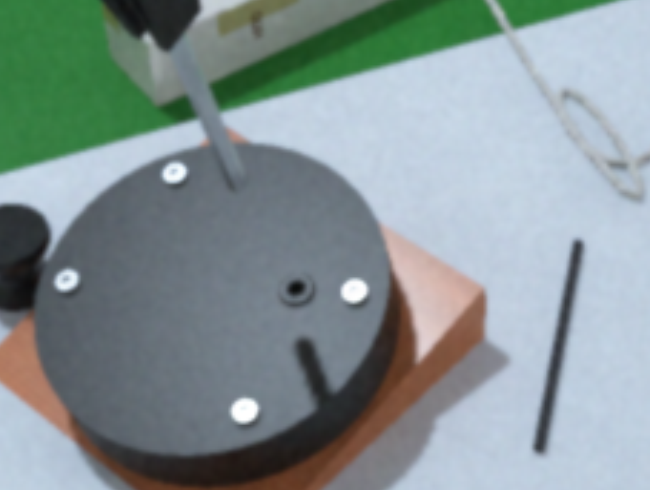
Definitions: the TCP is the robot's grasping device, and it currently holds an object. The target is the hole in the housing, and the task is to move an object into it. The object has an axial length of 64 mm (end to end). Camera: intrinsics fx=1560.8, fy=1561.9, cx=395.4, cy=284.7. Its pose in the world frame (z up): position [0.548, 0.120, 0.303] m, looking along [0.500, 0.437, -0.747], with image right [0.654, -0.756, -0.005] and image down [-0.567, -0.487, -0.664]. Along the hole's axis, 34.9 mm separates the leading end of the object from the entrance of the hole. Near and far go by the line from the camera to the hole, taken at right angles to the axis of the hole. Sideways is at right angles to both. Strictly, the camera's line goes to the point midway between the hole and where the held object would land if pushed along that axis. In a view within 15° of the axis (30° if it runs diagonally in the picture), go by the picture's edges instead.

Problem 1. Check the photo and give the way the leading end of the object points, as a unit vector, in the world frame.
[0.22, -0.02, -0.97]
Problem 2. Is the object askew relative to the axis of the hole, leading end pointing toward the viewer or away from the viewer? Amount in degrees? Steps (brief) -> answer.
If it were straight, the object would be seen about 38° from end-on
It's seen about 39° from end-on
Its rear end leans 39 - 38 = 1° away from the viewer, so its leading end points toward the viewer
Final answer: Toward, 1°
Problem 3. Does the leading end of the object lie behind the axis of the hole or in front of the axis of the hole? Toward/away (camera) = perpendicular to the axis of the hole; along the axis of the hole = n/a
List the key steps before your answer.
Leading end at [238, 185], hole at [296, 288]
Gap along the axis ≈ 34.9 mm
Pushed straight in, it lands at [273, 271]
Its miss has a component of 24.5 px away from the viewer
Scale that way ≈ 3.54 px/mm
Offset = 24.5 / 3.54 = 6.9 mm
Final answer: Behind
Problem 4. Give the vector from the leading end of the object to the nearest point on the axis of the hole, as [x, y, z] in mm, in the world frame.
[-0.5, -7.6, -0.1]
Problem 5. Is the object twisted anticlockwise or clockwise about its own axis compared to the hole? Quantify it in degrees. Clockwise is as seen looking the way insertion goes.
Unclear from this view: probably between 1° anticlockwise and 43° anticlockwise. A closer look or another angle would help.
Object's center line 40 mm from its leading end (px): [187, 65]
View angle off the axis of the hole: 34°
